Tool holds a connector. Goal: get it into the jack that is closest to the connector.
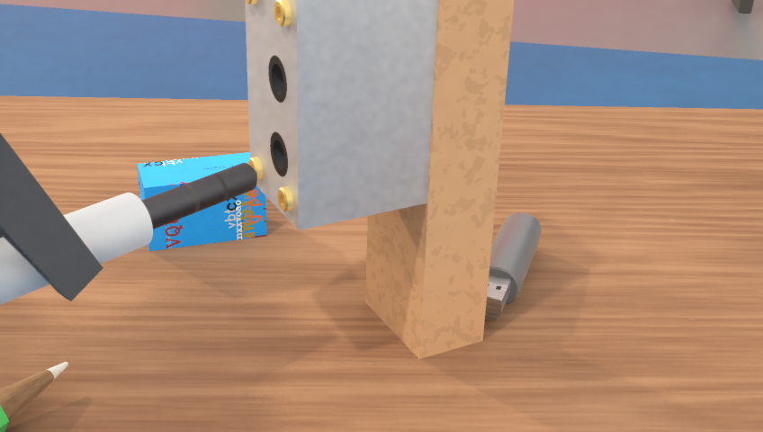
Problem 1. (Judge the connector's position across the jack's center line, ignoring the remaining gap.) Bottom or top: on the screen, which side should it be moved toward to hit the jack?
top
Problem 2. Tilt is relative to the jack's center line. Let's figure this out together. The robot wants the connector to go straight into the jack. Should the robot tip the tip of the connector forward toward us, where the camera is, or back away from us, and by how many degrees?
Forward toward us, 17 degrees.
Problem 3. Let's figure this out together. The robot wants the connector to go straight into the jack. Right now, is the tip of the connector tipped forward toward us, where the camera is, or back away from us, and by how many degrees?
Back away from us, 17 degrees.
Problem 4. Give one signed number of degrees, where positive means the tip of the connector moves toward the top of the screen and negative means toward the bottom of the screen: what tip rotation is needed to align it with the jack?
-9
